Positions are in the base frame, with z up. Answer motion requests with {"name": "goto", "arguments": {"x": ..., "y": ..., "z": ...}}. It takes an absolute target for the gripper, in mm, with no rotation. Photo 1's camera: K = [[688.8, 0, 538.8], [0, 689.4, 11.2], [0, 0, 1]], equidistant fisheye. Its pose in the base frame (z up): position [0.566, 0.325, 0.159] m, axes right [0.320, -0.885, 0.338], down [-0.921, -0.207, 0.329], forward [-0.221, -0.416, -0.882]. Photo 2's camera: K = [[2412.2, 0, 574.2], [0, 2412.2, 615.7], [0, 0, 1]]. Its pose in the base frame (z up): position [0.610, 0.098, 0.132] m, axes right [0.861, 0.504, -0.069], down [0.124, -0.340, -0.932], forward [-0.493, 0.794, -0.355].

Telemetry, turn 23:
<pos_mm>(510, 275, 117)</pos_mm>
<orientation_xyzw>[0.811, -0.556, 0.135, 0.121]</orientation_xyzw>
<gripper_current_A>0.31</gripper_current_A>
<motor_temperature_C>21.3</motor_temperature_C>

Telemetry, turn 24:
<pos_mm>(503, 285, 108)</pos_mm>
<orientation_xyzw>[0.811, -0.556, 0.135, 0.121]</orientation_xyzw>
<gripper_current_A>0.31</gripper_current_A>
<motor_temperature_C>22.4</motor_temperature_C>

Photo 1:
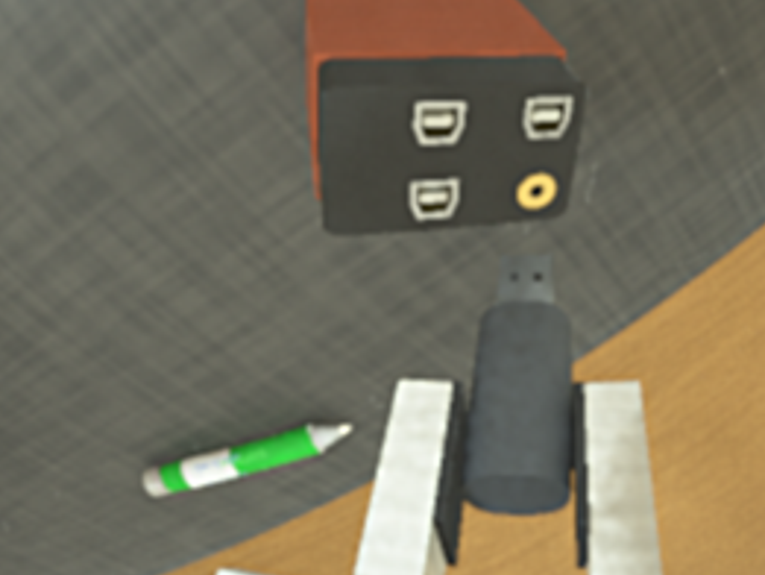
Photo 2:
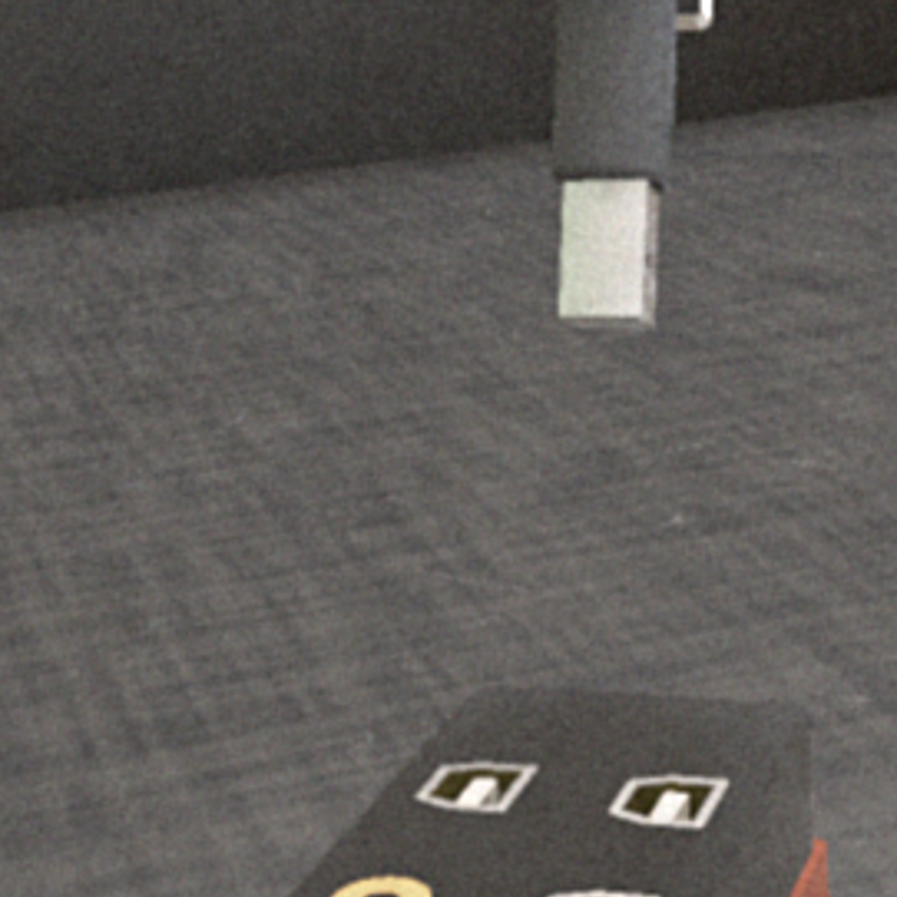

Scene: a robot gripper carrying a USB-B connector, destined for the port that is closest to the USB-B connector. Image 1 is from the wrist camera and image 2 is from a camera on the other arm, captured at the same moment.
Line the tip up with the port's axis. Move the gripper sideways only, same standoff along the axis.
{"name": "goto", "arguments": {"x": 504, "y": 289, "z": 108}}
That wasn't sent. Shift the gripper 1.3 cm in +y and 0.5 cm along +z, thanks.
{"name": "goto", "arguments": {"x": 503, "y": 298, "z": 113}}
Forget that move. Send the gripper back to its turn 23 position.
{"name": "goto", "arguments": {"x": 510, "y": 275, "z": 117}}
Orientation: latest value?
[0.811, -0.556, 0.135, 0.121]
